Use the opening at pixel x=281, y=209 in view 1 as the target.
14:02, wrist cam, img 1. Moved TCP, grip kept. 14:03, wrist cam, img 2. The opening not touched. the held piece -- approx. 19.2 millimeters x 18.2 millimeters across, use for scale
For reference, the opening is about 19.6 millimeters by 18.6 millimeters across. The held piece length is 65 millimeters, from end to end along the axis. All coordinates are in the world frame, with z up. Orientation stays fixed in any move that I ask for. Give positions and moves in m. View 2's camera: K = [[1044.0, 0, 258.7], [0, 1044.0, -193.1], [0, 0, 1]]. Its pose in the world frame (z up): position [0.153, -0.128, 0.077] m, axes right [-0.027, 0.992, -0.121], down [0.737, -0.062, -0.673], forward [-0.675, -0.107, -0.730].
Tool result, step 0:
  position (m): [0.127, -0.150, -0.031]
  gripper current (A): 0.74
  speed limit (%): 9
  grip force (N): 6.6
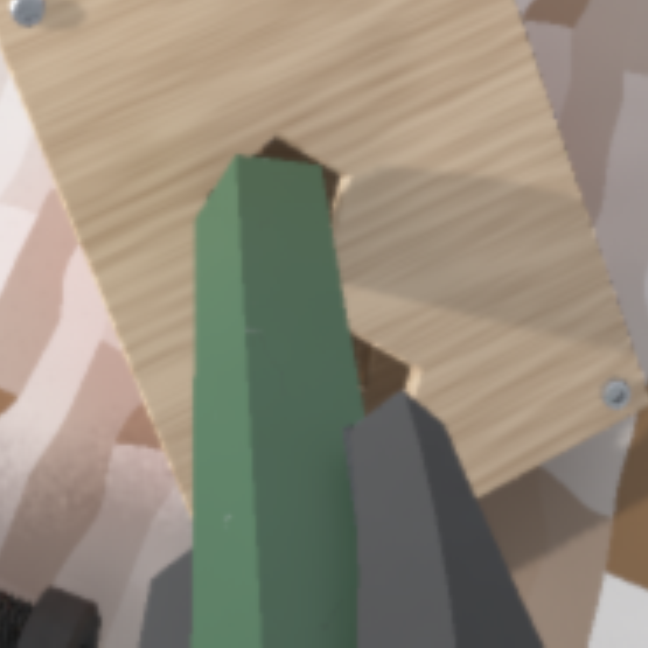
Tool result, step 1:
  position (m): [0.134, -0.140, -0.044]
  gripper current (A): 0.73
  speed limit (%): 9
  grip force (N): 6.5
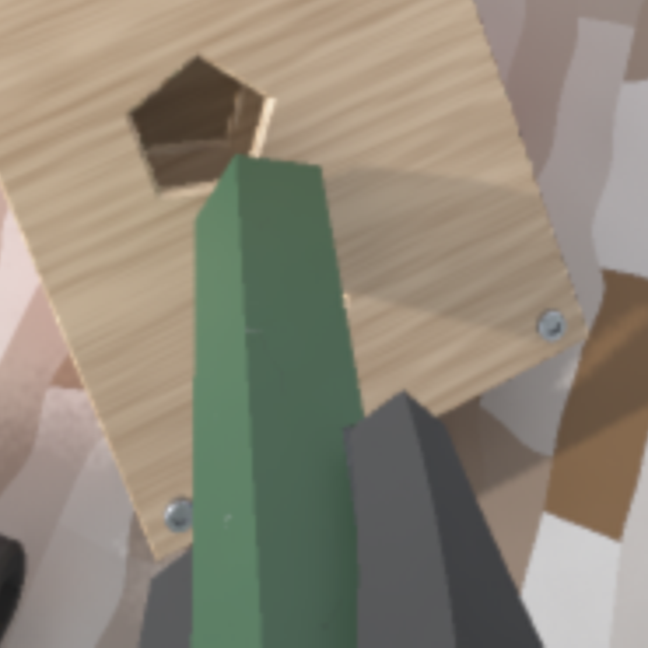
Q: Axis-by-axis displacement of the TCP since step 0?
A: [0.007, 0.010, -0.013]
